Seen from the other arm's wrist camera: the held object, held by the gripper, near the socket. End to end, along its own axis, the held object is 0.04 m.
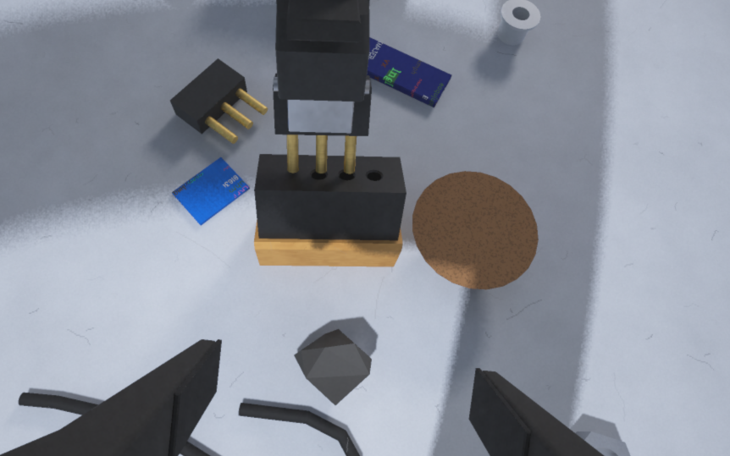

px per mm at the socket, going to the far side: 1.4
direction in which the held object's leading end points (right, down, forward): [-0.04, 0.81, 0.59]
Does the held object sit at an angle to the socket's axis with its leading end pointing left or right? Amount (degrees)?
right, 1°
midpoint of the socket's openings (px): (346, 174)
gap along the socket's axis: 0.002 m
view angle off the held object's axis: 60°
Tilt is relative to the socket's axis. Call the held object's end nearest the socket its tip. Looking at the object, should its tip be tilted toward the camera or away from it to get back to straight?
away
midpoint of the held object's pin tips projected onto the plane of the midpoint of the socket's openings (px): (321, 173)
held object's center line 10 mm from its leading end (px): (321, 149)
